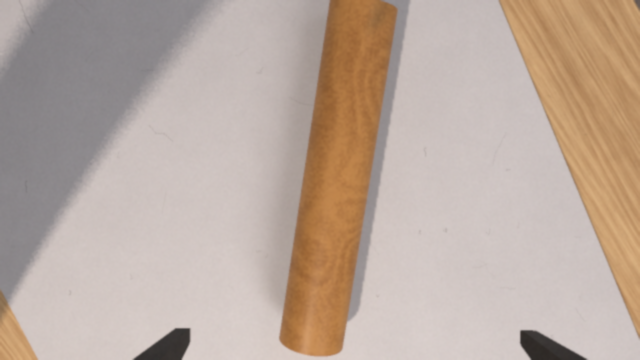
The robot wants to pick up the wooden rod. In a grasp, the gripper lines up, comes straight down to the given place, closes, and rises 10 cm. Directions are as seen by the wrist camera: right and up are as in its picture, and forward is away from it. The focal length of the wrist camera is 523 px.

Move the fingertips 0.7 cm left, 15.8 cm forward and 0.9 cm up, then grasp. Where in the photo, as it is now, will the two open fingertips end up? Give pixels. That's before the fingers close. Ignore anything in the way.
(244, 241) and (408, 242)

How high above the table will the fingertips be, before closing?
2.1 cm

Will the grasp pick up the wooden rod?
Yes

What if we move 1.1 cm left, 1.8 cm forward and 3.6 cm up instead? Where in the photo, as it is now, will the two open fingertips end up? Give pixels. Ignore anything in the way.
(172, 211) and (468, 212)

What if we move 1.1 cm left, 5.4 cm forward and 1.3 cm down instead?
(195, 328) and (441, 329)

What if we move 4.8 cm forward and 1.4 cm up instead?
(220, 263) and (473, 265)

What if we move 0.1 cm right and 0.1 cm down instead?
(195, 336) and (524, 338)

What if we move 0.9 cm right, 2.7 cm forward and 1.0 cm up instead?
(234, 284) and (516, 285)

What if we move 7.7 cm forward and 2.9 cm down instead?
(233, 349) and (454, 350)
